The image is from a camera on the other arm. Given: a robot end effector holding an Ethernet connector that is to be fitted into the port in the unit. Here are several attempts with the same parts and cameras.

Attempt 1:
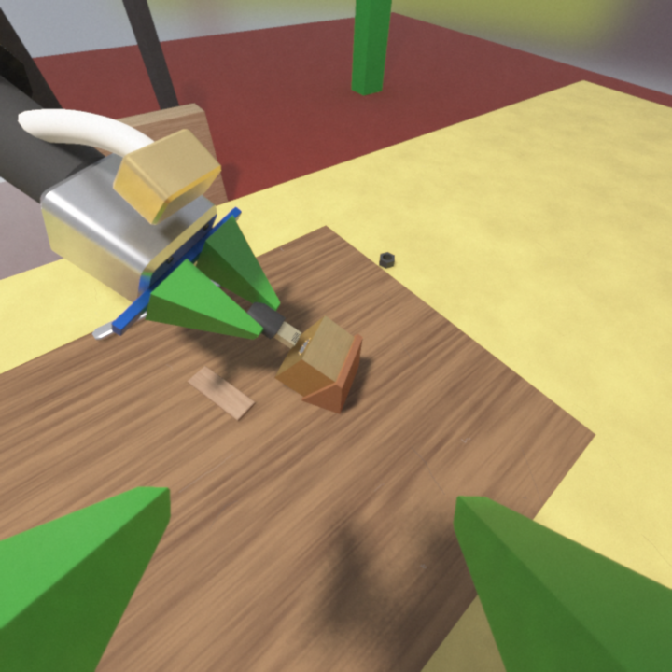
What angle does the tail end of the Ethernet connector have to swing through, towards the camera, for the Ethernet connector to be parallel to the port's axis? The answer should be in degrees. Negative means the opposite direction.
1
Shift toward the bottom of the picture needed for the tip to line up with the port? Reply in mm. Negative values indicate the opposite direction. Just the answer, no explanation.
0.3
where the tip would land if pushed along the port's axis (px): (303, 345)

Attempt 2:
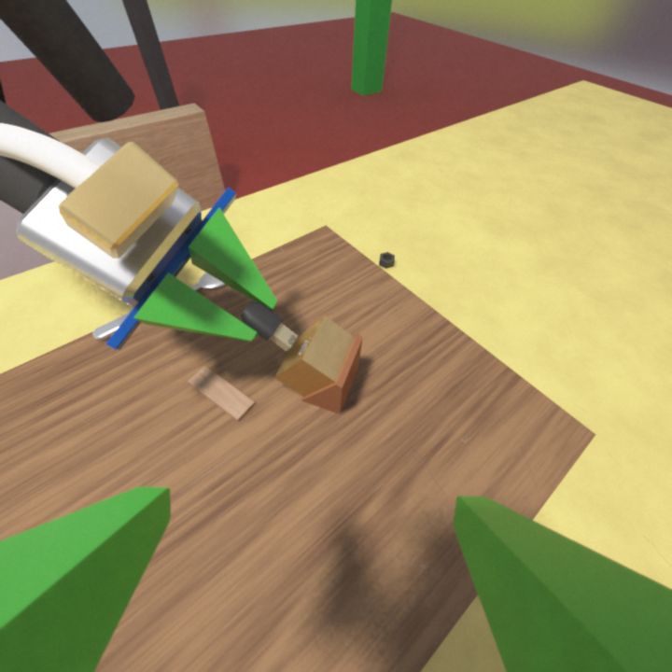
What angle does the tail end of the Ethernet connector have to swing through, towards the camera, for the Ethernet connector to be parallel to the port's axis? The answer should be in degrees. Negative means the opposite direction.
0
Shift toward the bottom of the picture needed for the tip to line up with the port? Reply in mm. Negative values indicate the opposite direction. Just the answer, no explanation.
-2.9
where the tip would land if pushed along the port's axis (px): (302, 350)

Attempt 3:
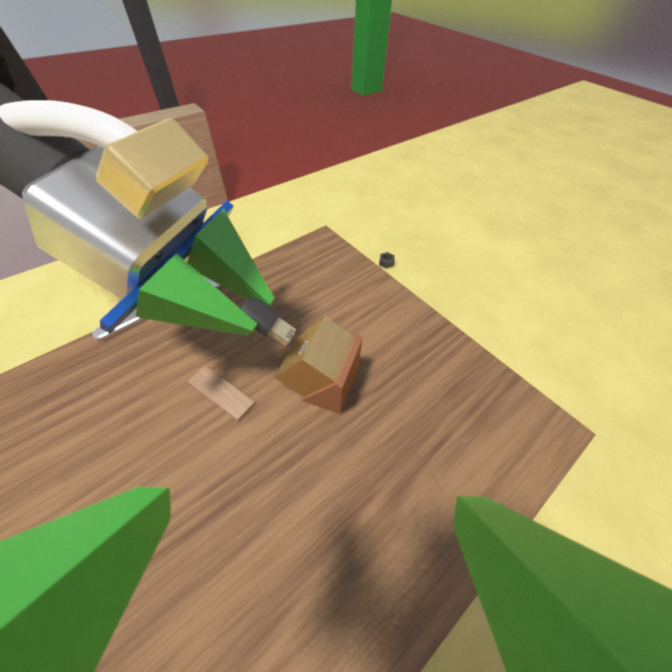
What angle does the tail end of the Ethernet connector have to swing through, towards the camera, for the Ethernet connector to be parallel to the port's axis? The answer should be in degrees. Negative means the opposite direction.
0
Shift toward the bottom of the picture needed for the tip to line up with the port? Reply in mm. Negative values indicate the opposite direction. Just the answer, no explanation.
0.0
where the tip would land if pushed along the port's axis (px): (304, 346)

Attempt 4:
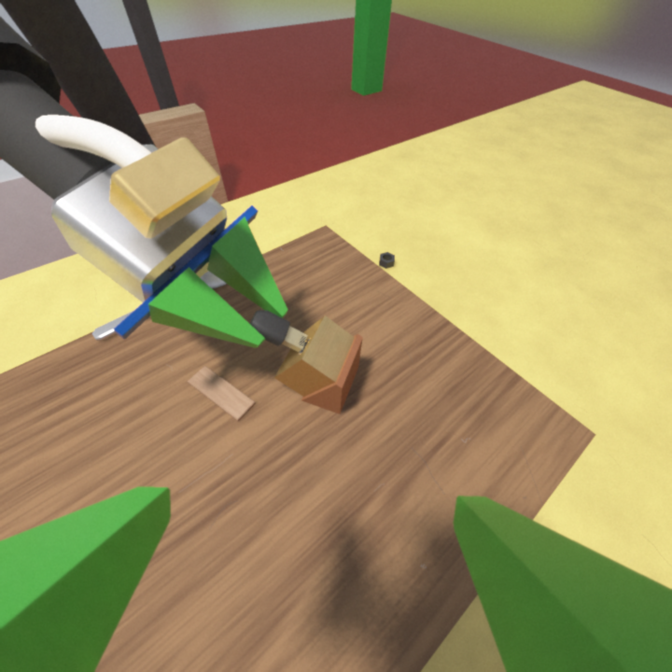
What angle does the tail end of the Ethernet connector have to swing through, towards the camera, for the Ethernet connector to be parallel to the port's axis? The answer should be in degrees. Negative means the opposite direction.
-6
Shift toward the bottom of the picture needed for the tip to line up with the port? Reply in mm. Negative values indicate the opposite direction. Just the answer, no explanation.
1.4
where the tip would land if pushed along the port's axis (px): (305, 345)

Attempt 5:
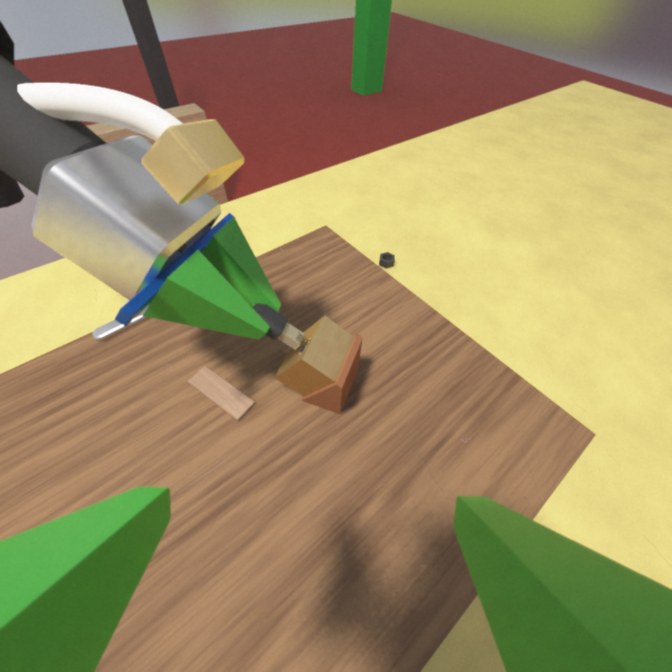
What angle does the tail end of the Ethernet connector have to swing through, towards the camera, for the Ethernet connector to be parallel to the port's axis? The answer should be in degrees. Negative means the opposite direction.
-2
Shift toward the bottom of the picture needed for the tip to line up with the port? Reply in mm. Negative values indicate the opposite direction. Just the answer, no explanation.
1.2
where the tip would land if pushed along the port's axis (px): (305, 345)

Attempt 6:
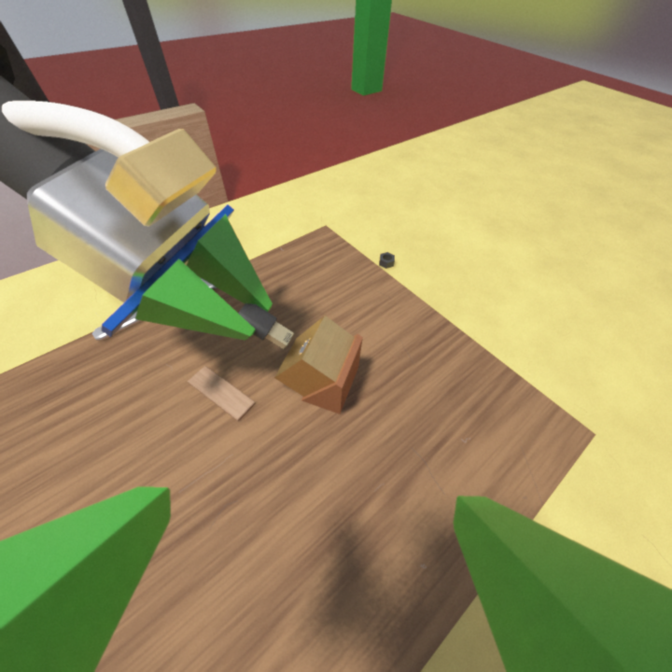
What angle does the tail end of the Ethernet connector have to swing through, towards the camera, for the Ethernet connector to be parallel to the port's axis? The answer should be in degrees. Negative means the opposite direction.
4
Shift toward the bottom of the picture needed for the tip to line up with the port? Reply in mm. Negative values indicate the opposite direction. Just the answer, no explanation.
-2.9
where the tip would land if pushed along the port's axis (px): (300, 349)

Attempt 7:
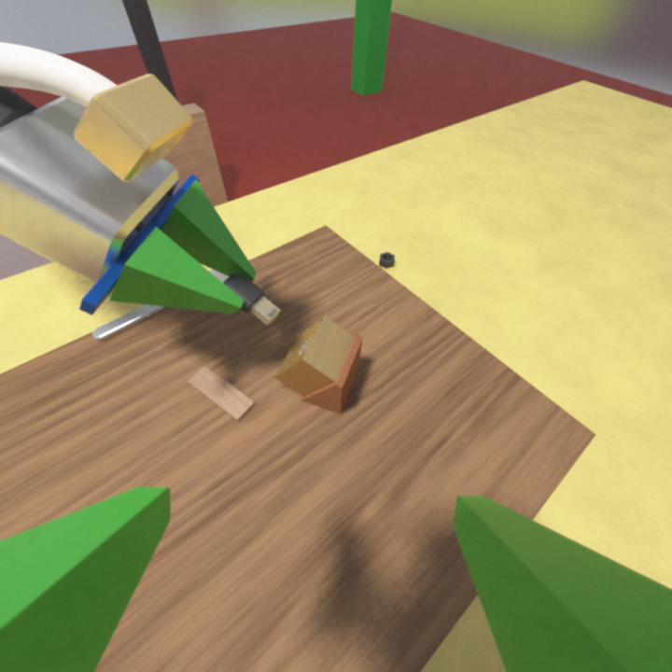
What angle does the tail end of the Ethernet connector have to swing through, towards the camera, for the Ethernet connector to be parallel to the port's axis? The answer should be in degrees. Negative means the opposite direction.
12
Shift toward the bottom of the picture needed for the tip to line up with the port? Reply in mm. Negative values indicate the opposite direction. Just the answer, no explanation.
4.4
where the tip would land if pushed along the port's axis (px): (309, 342)

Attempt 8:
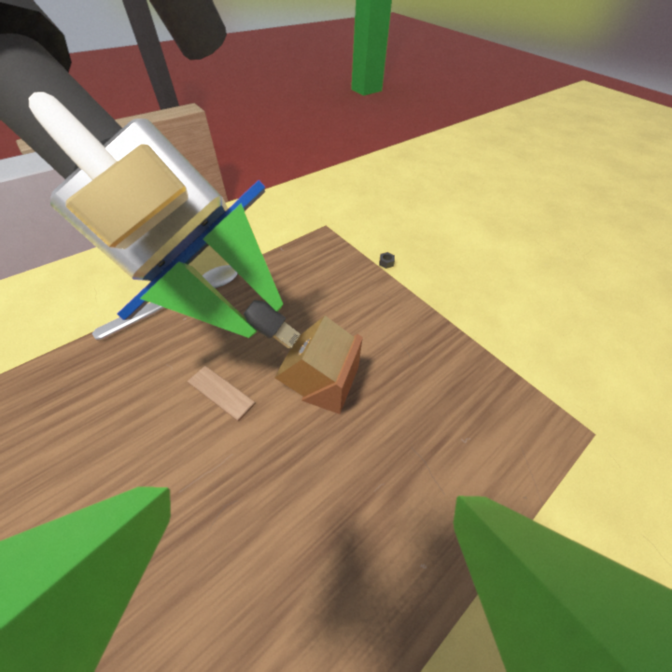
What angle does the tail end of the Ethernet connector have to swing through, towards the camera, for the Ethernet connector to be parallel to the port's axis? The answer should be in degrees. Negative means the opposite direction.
-5
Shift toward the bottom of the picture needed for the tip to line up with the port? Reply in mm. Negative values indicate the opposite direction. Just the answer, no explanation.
-0.8
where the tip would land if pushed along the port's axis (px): (303, 347)
